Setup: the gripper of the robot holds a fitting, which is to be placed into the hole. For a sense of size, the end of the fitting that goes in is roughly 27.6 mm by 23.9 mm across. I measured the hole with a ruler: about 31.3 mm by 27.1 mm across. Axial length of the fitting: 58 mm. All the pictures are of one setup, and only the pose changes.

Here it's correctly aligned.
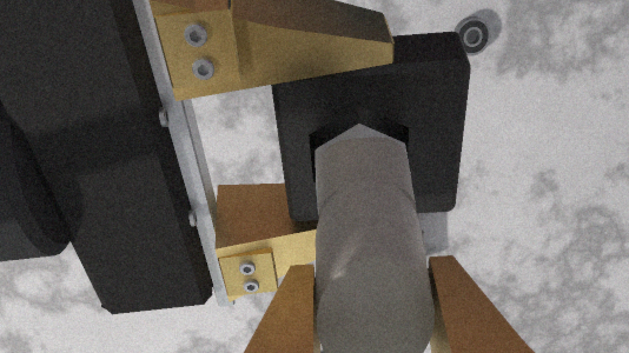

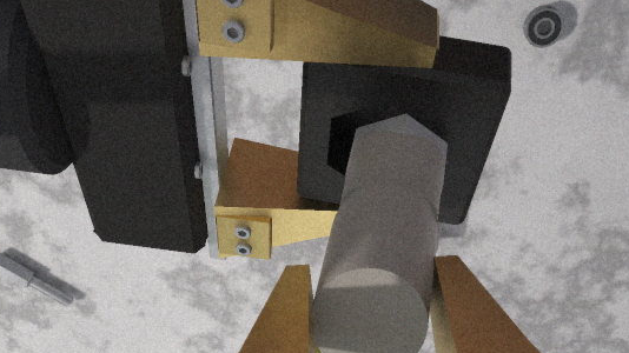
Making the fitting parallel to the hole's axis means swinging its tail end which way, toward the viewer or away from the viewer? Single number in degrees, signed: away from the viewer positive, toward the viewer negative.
0
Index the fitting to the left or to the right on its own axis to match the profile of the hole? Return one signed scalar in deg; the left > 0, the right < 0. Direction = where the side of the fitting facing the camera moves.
-1
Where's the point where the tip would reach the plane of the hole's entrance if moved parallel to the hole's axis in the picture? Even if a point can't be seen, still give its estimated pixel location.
(398, 153)
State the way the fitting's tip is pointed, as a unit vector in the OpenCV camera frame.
[0.18, -0.80, 0.57]
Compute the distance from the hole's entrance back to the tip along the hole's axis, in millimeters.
0.3

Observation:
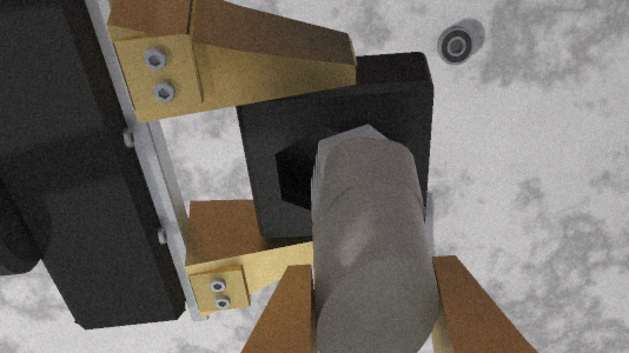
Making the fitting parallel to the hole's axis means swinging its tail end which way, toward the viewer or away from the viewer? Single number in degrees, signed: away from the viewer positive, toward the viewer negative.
0
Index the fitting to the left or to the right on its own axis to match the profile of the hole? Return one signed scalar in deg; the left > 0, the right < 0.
+14
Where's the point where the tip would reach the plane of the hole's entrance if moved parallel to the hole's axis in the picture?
(357, 163)
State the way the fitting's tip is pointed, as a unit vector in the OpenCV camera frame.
[-0.03, -0.76, 0.65]
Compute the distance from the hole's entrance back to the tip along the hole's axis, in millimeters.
0.9

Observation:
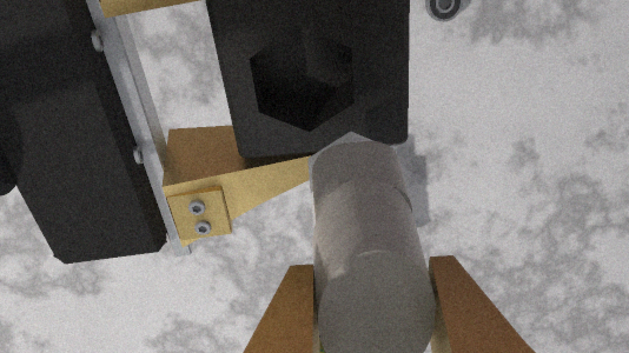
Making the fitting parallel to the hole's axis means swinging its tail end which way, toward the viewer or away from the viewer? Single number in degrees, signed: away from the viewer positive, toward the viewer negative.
+2
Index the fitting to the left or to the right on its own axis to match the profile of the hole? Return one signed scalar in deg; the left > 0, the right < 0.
+1
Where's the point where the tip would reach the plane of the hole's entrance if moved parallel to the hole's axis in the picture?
(349, 141)
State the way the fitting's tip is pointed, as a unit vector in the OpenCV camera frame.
[-0.06, -0.71, 0.70]
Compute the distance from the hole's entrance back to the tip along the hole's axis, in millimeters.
16.0

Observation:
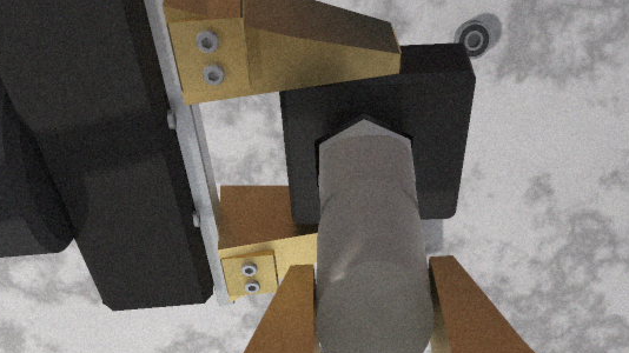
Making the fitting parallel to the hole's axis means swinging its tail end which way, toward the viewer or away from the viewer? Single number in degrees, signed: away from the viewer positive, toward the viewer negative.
-1
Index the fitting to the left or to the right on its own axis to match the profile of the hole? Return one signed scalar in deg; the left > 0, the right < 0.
-2
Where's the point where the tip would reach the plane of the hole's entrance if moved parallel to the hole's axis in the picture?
(363, 149)
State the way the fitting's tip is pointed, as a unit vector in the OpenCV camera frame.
[0.01, -0.78, 0.63]
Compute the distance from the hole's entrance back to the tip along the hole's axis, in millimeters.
5.3

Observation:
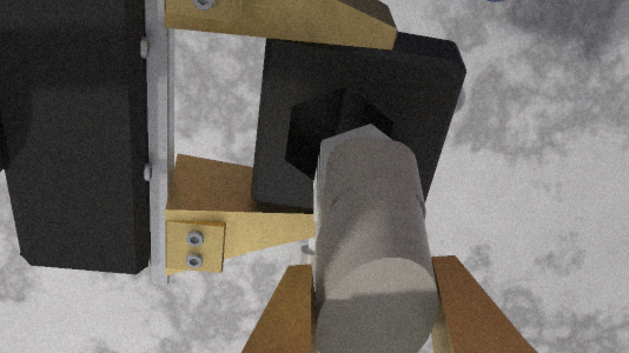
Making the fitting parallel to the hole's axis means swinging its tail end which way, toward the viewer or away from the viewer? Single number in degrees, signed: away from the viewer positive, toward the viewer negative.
-7
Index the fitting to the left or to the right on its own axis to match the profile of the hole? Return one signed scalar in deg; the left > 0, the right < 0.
0
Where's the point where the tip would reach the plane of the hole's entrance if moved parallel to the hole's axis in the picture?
(360, 162)
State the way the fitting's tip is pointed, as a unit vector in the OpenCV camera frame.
[-0.02, -0.76, 0.65]
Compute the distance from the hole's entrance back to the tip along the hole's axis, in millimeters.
1.6

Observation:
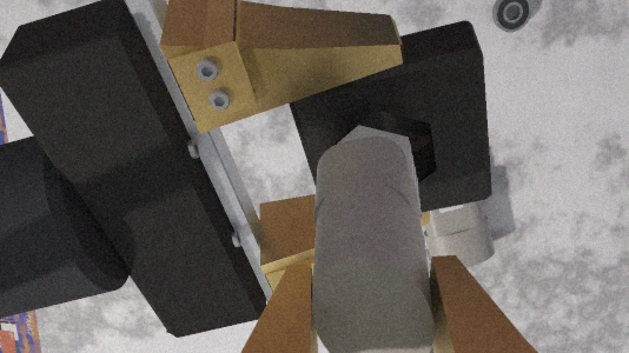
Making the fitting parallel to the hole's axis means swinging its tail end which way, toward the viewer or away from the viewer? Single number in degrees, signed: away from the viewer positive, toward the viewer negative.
+1
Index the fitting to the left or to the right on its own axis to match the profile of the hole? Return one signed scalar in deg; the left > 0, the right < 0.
-2
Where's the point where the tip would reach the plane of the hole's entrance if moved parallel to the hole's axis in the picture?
(368, 153)
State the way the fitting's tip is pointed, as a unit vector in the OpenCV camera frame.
[0.04, -0.75, 0.66]
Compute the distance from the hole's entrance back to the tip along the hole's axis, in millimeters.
5.8

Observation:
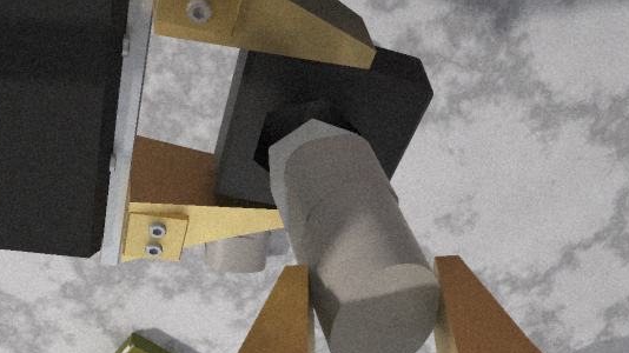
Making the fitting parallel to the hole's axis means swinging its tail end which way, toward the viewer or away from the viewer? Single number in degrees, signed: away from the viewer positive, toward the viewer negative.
-4
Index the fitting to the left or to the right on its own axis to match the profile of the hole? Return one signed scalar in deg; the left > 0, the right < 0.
-18
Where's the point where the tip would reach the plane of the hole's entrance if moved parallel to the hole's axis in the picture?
(308, 140)
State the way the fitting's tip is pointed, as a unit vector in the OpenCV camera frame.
[-0.29, -0.77, 0.57]
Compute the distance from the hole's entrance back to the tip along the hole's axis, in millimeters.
8.7
